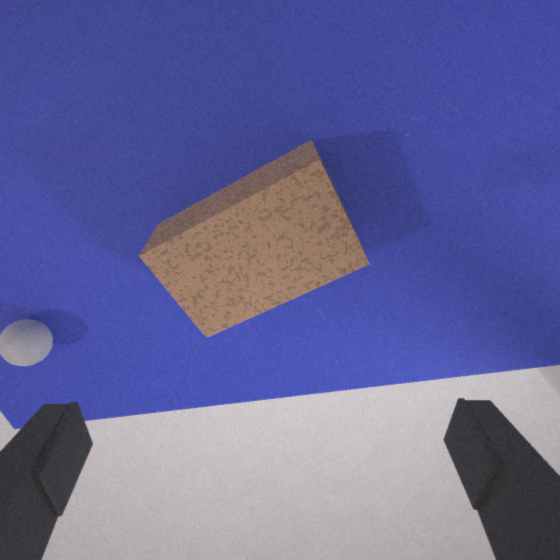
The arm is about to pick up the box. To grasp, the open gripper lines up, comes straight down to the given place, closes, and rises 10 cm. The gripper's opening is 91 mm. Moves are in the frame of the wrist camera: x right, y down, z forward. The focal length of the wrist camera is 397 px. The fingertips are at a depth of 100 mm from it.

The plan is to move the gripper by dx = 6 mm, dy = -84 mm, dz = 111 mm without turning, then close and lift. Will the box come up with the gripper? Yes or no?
No

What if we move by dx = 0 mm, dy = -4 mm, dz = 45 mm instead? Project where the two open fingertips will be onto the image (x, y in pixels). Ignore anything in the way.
(146, 366) and (397, 364)

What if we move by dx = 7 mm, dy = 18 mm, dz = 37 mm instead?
(158, 435) and (422, 432)
